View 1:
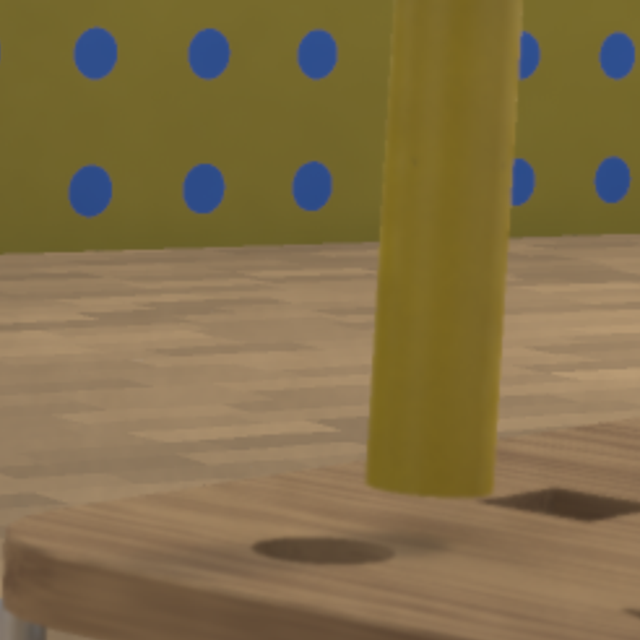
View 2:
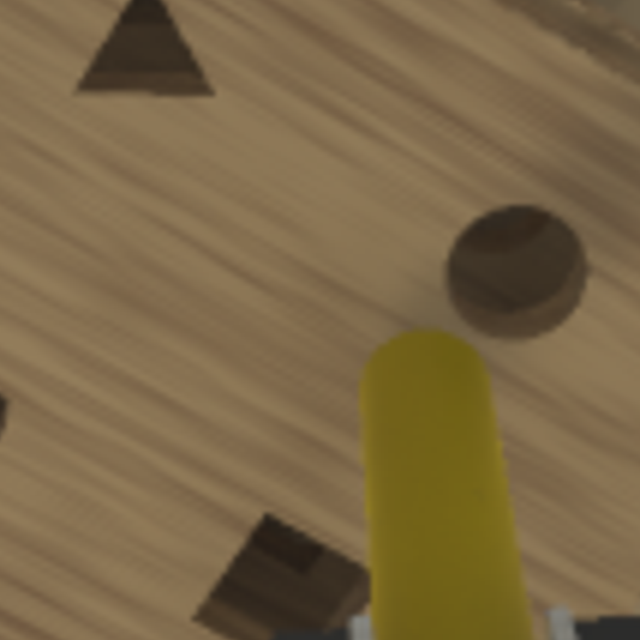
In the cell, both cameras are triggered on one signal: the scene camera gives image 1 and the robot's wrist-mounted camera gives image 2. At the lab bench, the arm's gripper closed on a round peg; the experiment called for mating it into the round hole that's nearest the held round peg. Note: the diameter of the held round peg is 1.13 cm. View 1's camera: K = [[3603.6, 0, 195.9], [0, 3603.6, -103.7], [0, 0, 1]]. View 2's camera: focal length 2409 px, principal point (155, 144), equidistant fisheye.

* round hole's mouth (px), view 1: (323, 550)
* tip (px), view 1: (429, 487)
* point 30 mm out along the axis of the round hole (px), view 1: (337, 199)
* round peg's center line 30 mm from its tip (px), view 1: (449, 144)
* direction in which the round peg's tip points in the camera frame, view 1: [-0.06, 1.00, -0.01]
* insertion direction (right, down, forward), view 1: [-0.04, 1.00, 0.01]
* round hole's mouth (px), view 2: (516, 274)
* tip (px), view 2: (424, 389)
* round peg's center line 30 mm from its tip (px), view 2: (444, 563)
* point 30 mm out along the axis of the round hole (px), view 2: (559, 422)
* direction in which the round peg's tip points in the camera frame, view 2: [0.05, -0.33, 0.94]
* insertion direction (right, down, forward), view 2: [0.03, -0.31, 0.95]
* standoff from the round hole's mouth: 4.5 mm
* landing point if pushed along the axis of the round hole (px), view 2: (421, 368)
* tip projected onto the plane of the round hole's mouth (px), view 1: (427, 539)
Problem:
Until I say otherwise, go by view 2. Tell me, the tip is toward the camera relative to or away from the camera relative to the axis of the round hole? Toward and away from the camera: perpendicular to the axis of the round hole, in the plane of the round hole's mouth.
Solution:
away
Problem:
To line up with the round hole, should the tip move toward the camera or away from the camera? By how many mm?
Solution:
toward, 6.5 mm
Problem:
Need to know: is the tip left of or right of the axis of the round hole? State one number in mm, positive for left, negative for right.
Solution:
+9.9
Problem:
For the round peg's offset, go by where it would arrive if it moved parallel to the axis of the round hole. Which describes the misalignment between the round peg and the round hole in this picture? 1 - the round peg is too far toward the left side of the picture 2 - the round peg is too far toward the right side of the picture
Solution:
1
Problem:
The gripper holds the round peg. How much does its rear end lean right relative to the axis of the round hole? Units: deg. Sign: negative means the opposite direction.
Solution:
-1
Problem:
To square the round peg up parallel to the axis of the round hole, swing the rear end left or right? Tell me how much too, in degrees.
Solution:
right, 1°
